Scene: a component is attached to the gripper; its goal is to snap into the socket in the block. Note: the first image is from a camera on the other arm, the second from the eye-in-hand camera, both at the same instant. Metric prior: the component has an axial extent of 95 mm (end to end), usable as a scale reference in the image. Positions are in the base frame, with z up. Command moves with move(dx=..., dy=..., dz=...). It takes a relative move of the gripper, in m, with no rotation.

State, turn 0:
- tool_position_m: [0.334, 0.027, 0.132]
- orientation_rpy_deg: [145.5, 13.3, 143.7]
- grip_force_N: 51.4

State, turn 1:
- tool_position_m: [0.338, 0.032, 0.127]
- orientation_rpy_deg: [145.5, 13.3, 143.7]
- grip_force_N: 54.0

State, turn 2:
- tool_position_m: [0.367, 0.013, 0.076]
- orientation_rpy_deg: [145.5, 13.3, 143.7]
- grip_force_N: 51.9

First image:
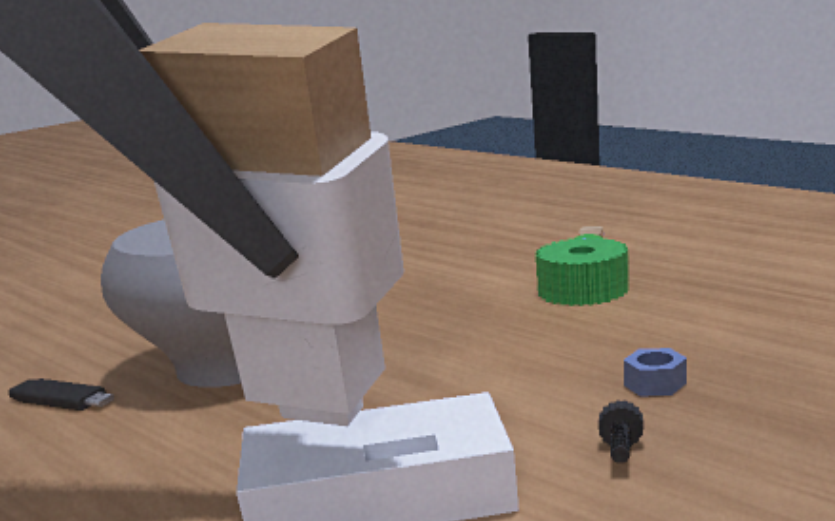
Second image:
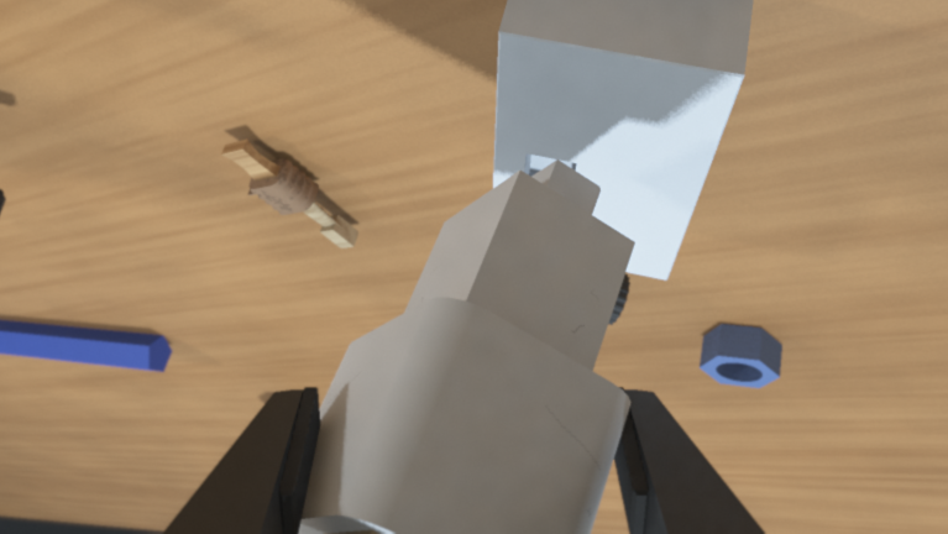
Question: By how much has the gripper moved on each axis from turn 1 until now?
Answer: [0.029, -0.019, -0.051]
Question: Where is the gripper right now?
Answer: [0.367, 0.013, 0.076]
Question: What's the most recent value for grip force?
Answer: 51.9 N
